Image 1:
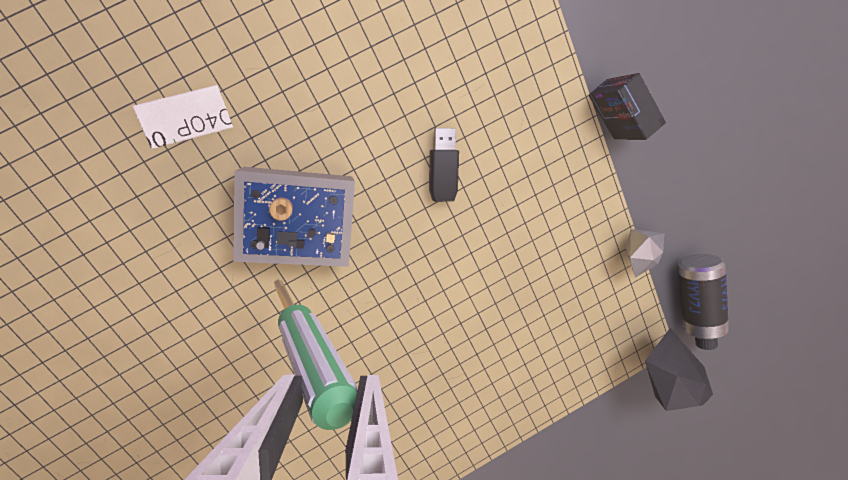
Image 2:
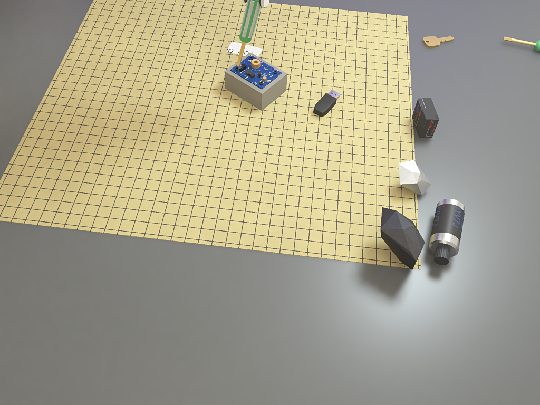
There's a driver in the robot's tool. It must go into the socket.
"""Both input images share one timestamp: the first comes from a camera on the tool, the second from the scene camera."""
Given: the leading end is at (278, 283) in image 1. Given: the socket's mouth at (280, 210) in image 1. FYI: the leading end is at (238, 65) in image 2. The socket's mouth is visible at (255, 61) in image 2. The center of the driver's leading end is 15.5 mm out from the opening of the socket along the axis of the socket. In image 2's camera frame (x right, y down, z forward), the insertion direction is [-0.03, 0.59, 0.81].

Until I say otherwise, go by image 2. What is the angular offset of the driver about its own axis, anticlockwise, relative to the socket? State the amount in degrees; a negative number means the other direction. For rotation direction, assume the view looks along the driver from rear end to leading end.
5
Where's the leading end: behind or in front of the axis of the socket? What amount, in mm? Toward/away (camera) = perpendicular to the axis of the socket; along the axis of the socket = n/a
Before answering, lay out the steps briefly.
Leading end at (238, 65), socket at (255, 61)
Gap along the axis ≈ 15.5 mm
Pushed straight in, it lands at (238, 76)
Its miss has a component of 14.5 px toward the viewer
Scale that way ≈ 0.58 px/mm
Offset = 14.5 / 0.58 = 25.0 mm
So: 25.0 mm in front
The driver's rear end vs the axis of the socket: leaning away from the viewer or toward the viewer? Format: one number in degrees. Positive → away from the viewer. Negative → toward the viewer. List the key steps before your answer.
If it were straight, the driver would be seen about 50° from end-on
It's seen about 41° from end-on
Its rear end leans 50 - 41 = 9° toward the viewer, so its leading end points away from the viewer
So: -9
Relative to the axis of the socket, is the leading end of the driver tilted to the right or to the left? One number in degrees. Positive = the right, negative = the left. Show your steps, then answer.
Leading end at (238, 65)
50 mm back along its center line: (246, 33)
If it were straight, that would be at (237, 27)
The difference has a component of 8.9 px to the right
At about 0.97 px/mm, that's 8.9 / 0.97 = 9.2 mm
Its rear end leans asin(9.2 / 50) = 11° that way, so its leading end points to the left
So: -11
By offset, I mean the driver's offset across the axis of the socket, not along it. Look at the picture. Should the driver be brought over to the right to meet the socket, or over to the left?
right
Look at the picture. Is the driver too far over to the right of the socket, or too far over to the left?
left
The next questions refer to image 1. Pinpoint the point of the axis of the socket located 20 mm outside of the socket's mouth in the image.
(275, 217)
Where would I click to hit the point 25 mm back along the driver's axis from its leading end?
(287, 302)
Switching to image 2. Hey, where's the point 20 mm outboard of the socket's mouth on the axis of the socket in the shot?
(255, 47)
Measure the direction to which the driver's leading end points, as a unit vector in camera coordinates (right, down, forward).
[-0.22, 0.44, 0.87]
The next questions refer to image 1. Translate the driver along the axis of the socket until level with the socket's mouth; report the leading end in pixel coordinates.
(281, 273)
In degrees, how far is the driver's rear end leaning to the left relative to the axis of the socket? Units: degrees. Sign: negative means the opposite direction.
-14
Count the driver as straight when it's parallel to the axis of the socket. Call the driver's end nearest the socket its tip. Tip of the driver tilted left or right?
Left
